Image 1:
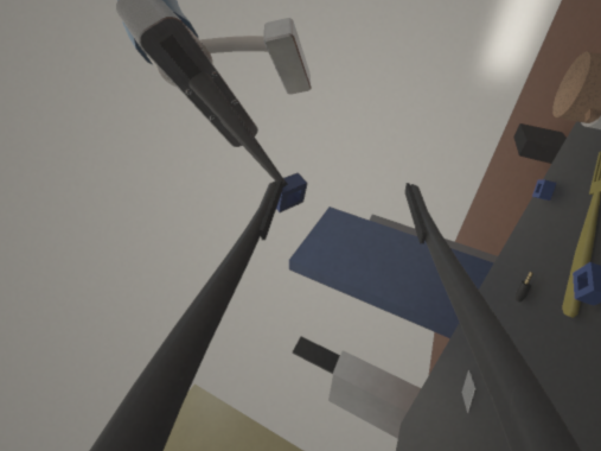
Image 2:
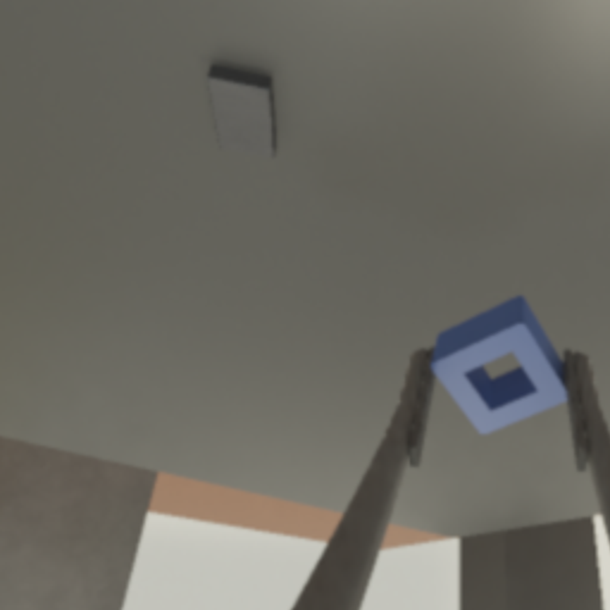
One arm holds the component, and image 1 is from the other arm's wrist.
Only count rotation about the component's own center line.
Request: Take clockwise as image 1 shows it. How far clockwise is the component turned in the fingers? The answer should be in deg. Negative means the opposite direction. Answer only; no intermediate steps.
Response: 30
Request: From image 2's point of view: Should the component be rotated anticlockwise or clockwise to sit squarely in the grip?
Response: clockwise
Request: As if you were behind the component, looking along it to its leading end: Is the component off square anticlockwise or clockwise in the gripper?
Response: anticlockwise
